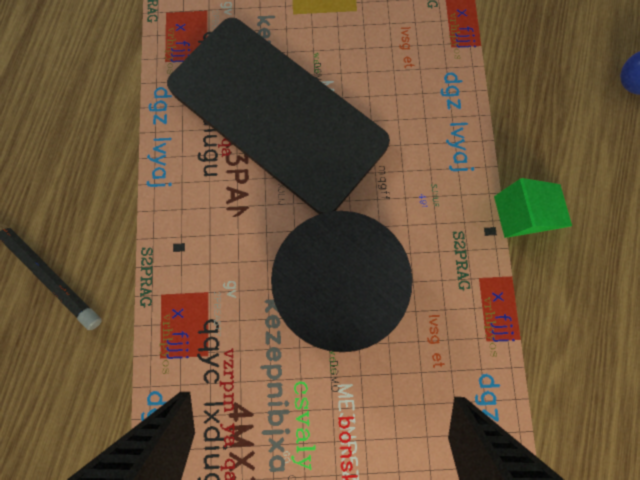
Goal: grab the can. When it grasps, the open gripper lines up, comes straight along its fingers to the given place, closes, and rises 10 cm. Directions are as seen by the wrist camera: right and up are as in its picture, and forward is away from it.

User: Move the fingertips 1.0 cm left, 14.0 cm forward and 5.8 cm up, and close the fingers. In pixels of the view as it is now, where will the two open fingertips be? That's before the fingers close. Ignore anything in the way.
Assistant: [247, 220] and [360, 222]

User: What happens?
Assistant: A finger hits the can on the way in.
